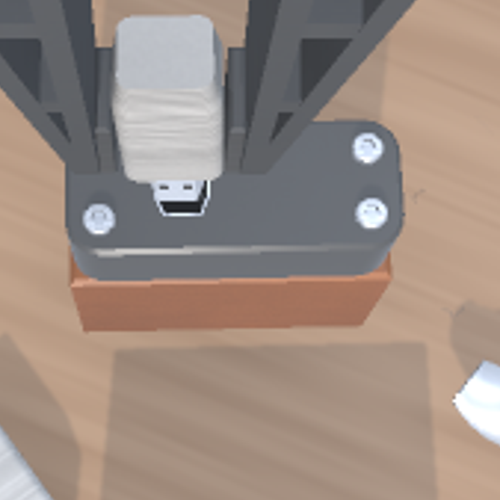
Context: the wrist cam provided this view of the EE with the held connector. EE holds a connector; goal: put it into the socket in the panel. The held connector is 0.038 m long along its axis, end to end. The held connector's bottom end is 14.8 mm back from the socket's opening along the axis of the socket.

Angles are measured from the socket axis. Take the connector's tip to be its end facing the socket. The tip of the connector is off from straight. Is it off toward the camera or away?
toward
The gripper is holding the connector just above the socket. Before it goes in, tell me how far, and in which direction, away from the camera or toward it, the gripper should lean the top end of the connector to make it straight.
2 degrees, toward the camera
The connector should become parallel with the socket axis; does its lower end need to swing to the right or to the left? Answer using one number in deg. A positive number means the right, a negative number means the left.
-3
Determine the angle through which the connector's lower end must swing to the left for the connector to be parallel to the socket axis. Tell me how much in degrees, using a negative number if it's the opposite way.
3
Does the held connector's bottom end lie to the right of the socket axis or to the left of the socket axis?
left
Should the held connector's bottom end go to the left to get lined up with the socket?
no
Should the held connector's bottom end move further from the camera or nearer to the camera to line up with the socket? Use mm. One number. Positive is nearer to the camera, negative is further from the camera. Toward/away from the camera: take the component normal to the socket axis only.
-3.4
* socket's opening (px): (181, 191)
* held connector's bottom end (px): (177, 178)
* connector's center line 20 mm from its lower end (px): (171, 119)
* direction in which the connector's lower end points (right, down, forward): [0.04, 0.26, 0.97]
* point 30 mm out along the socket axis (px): (184, 114)
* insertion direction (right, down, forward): [0.00, 0.23, 0.97]
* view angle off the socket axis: 20°
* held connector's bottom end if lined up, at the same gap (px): (182, 156)
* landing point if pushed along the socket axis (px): (176, 211)
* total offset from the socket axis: 3.5 mm
